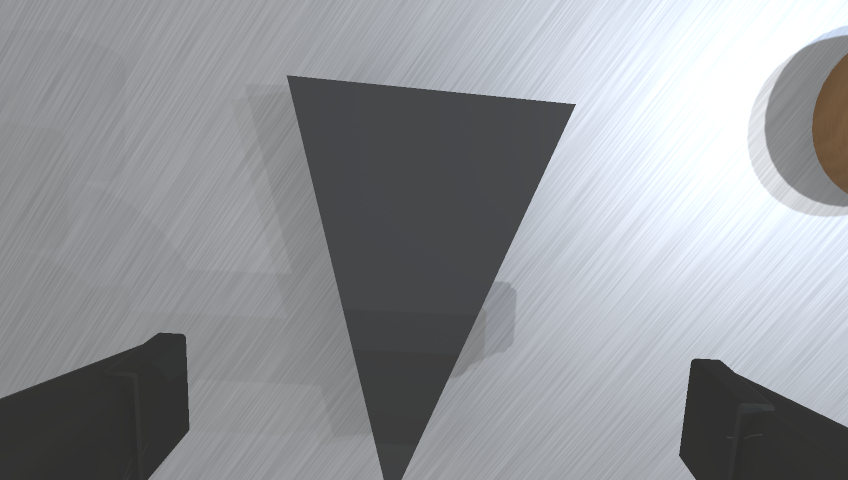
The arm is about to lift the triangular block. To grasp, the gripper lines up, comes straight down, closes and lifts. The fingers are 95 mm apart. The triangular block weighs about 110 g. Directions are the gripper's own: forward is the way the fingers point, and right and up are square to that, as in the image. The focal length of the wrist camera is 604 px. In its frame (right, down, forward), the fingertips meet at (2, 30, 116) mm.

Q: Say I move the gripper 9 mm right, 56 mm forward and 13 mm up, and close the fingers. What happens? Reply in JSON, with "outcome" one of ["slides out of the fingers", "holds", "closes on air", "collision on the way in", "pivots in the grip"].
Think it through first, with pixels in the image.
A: Open fingertips: (301, 256) and (643, 271)
Their height above the table: 7 mm
Way in: clear.
The fingers overlap it by 30 mm from their tips.
Width at the pads: 39 mm
Once gripped, the pads press on it about 15° from head-on.
Weight: about 110 g
Center of mass: (419, 227), 11 mm horizontally from the middle of where it's gripped
The pads can hold that.
Answer: {"outcome": "holds"}

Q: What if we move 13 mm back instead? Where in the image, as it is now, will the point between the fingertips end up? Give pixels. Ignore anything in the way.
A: (432, 428)

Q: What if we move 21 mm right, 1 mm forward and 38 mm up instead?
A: (561, 200)

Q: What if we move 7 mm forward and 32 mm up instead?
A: (441, 224)
